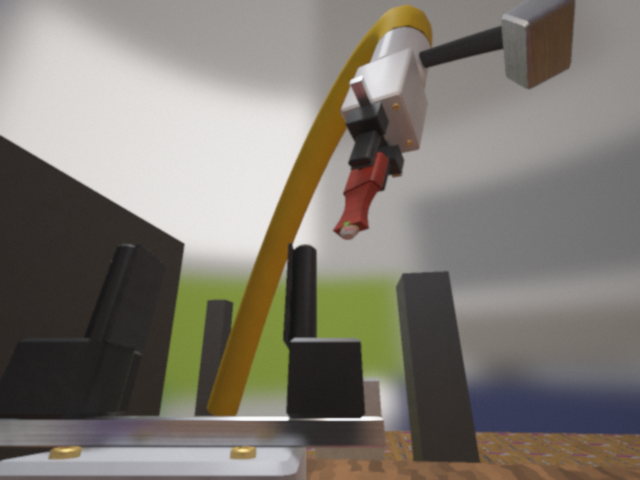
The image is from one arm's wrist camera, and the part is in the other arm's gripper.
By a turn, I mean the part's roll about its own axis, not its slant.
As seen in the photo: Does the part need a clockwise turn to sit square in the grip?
Yes
